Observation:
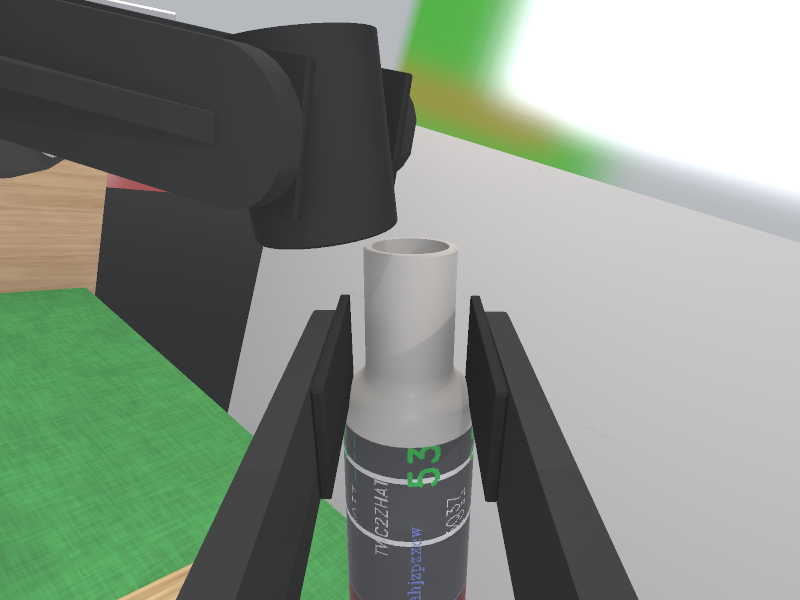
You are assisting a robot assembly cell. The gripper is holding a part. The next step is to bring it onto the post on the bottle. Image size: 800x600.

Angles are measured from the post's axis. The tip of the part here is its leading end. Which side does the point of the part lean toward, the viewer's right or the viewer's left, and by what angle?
The viewer's right, 6°

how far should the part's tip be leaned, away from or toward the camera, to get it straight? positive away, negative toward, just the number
-3°

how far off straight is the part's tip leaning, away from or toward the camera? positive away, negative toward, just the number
+3°

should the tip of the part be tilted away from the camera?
no

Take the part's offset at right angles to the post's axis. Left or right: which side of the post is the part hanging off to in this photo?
left

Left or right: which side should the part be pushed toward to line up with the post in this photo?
right

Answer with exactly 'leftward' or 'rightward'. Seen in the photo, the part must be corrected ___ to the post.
rightward

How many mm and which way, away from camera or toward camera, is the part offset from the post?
8 mm toward the camera.
